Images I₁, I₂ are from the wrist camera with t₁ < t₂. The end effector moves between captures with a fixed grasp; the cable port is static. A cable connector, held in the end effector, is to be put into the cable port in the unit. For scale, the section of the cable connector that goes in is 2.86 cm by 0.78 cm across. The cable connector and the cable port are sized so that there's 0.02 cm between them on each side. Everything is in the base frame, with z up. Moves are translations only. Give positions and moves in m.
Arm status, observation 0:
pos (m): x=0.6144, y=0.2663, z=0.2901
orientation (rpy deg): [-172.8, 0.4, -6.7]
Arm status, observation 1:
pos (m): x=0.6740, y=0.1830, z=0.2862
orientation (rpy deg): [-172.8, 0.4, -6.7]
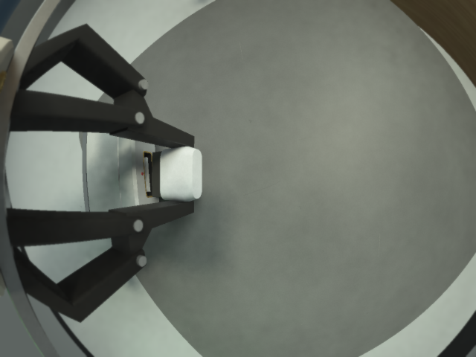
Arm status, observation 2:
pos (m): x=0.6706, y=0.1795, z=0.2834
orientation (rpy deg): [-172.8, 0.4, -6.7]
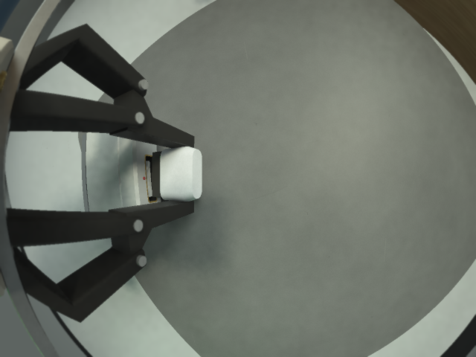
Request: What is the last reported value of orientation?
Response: [-172.8, 0.4, -6.7]
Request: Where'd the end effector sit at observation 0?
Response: x=0.6144, y=0.2663, z=0.2901
